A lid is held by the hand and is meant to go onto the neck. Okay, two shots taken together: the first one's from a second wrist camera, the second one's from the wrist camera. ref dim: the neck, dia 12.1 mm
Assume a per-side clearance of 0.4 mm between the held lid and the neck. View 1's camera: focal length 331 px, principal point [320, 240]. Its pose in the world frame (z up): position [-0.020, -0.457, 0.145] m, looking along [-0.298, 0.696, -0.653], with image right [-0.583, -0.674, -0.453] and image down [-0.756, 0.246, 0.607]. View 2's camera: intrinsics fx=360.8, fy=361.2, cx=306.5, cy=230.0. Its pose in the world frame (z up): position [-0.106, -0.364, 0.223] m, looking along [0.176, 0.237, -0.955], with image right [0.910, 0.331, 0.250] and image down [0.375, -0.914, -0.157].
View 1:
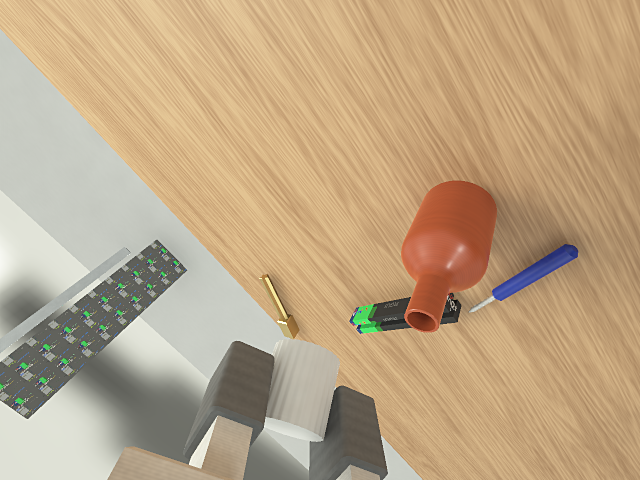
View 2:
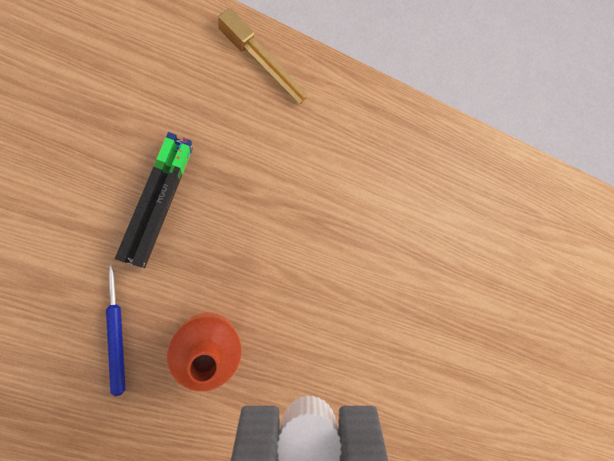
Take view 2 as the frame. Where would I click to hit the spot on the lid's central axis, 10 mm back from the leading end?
[309, 437]
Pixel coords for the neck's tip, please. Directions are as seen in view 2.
[203, 368]
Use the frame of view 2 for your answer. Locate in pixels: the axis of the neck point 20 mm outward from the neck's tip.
[202, 380]
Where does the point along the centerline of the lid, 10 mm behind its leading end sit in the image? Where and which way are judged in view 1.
[295, 396]
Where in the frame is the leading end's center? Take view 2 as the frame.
[308, 424]
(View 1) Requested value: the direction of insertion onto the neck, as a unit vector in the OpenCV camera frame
[0.45, -0.61, 0.65]
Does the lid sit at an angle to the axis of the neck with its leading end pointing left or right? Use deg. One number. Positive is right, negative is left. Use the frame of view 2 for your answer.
+14
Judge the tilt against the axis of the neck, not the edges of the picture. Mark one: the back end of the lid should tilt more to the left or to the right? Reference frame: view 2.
right
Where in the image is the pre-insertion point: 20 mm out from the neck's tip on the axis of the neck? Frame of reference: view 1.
[405, 370]
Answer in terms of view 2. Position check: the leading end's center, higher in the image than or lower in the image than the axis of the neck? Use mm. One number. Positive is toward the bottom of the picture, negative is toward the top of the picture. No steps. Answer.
+9.9
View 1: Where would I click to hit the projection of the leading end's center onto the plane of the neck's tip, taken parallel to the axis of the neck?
[366, 251]
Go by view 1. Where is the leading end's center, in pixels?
[307, 354]
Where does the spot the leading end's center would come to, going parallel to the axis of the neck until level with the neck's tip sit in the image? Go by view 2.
[283, 389]
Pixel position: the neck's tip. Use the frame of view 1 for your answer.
[421, 321]
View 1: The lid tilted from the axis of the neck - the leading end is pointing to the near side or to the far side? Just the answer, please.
near side
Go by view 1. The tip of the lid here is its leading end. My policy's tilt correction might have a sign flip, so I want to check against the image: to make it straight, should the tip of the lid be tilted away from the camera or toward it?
The tip should be tilted away from the camera.
